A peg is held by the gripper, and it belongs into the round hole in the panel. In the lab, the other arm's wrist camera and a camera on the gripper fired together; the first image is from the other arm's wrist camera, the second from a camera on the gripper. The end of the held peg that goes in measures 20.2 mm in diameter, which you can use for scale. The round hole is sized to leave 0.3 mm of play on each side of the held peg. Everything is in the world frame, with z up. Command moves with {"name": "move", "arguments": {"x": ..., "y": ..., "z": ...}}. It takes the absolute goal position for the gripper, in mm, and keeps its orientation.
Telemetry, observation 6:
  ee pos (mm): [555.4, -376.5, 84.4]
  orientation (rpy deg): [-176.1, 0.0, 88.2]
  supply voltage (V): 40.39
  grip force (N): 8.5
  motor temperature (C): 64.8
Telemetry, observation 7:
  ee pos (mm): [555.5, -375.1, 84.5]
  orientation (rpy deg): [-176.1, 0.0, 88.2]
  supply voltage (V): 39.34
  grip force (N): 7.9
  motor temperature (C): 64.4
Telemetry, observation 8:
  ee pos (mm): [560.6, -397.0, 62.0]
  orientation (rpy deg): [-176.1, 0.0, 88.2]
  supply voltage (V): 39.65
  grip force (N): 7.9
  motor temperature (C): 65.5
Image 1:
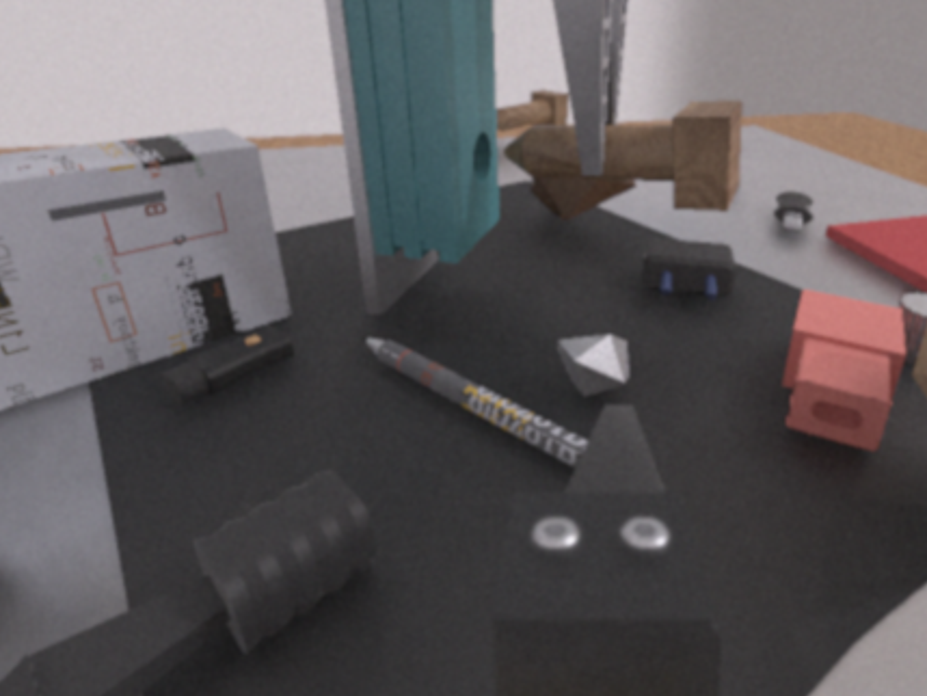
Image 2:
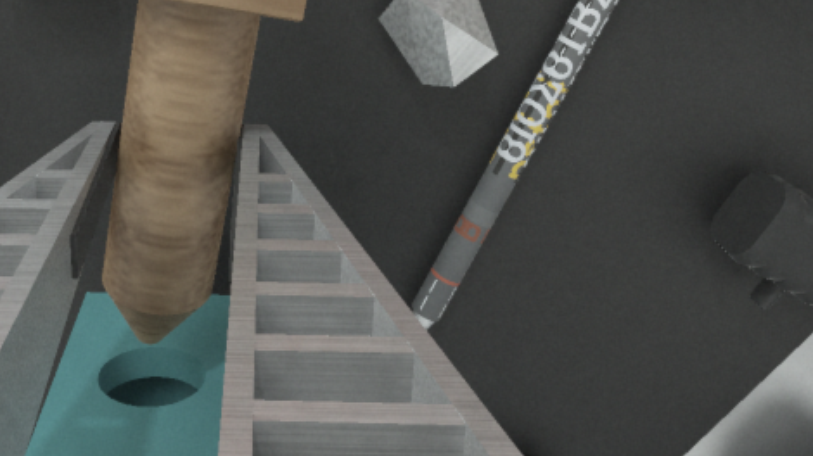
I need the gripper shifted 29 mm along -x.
{"name": "move", "arguments": {"x": 531.6, "y": -397.0, "z": 62.0}}

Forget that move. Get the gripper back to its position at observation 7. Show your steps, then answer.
Now at [560.6, -397.0, 62.0]
Move by [-5.1, 21.9, 22.5]
x: 560.6 - 5.1 = 555.5
y: -397.0 + 21.9 = -375.1
z: 62.0 + 22.5 = 84.5
Final answer: {"name": "move", "arguments": {"x": 555.5, "y": -375.1, "z": 84.5}}
